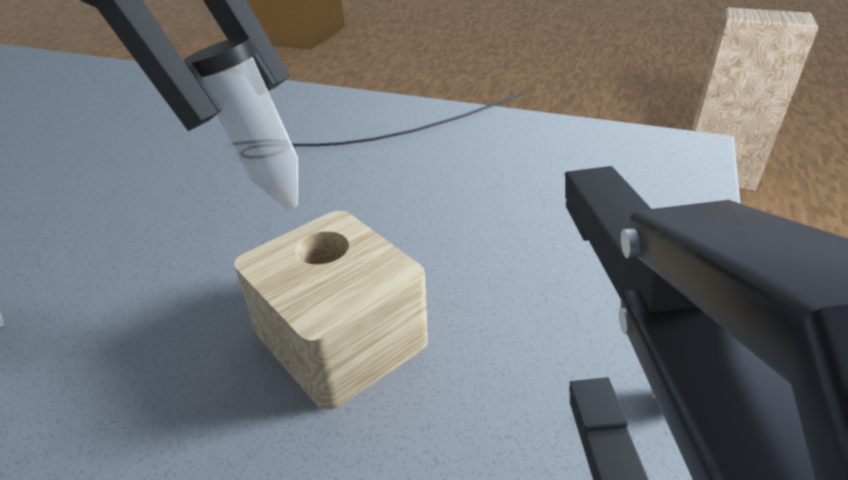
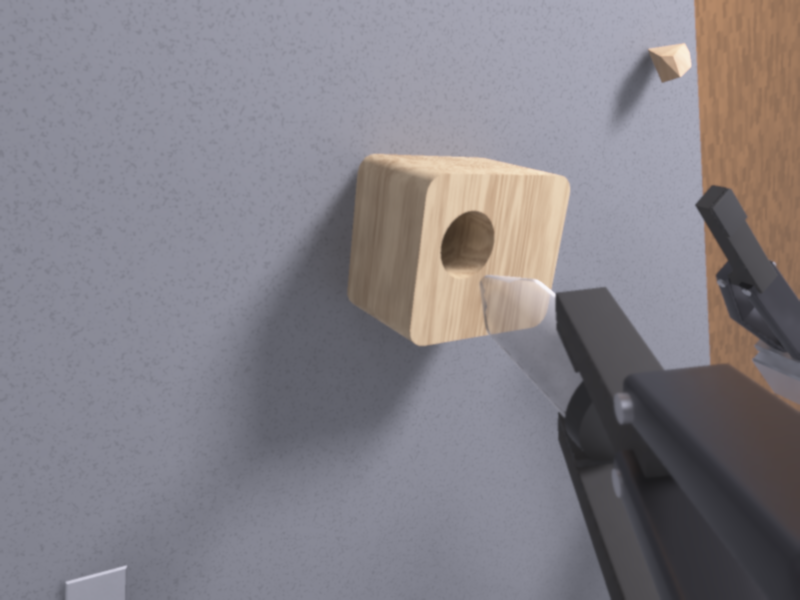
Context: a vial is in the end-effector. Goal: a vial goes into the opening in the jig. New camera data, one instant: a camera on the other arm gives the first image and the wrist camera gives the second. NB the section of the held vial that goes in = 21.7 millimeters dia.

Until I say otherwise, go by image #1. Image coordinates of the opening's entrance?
[322, 247]

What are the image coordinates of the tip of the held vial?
[292, 206]

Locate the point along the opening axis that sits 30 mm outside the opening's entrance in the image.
[312, 192]

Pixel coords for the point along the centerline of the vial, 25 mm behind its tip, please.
[267, 156]

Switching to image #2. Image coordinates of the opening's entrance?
[468, 245]

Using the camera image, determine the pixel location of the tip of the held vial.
[486, 282]

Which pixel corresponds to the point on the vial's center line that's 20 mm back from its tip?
[518, 312]

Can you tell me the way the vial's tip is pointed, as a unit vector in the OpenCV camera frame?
[-0.34, -0.46, 0.82]

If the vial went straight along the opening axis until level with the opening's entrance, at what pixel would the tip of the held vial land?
[445, 264]

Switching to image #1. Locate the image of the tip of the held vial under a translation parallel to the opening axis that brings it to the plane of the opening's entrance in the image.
[300, 244]

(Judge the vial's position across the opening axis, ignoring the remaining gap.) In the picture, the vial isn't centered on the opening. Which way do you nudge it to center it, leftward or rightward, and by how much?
Rightward, 9.5 mm

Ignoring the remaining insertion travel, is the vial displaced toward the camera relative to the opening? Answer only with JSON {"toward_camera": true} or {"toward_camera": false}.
{"toward_camera": false}

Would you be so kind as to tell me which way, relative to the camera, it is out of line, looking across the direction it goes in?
Away from the camera

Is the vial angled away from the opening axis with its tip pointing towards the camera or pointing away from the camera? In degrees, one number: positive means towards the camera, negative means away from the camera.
8.1

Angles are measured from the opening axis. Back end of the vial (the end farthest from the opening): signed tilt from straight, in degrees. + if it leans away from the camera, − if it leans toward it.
8.1°

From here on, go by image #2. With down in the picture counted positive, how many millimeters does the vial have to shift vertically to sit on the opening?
-9.0 mm

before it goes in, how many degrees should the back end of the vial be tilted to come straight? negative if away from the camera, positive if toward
-9.1°

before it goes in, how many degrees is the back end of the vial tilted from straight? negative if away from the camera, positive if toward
+9.1°
